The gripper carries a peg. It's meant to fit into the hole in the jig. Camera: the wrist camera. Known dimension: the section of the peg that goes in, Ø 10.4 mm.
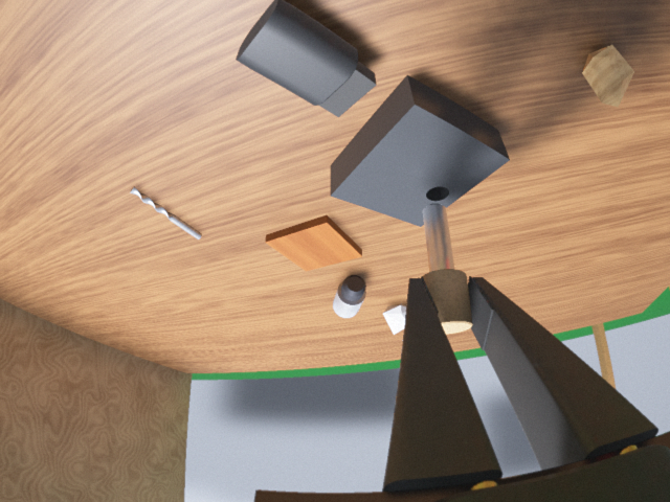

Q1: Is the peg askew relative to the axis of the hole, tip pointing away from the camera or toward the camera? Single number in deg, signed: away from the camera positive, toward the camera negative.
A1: -4

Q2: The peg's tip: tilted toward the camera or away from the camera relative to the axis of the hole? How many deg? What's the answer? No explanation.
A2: toward, 4 degrees

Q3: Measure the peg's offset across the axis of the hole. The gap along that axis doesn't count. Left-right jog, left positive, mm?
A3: -2.8 mm

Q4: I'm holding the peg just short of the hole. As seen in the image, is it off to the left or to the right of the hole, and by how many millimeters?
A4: To the left, 2.8 mm

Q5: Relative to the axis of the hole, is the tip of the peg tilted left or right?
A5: right

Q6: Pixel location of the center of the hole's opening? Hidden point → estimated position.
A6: (437, 194)

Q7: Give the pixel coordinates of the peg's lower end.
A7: (433, 208)

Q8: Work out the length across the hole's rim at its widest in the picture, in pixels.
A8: 23 px

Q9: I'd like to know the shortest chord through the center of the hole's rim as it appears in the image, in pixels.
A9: 14 px

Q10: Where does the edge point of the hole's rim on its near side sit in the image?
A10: (436, 186)

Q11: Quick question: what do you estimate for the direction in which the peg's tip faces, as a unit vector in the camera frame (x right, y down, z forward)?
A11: [0.00, -0.91, 0.43]

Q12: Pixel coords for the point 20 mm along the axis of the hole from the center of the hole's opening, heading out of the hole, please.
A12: (444, 232)

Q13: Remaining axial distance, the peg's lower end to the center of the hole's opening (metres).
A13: 0.0073 m

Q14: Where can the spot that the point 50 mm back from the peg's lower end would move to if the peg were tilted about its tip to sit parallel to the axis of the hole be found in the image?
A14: (450, 317)

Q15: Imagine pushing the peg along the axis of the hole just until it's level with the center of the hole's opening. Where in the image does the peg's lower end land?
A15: (431, 194)

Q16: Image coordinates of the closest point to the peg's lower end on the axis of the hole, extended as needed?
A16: (440, 207)
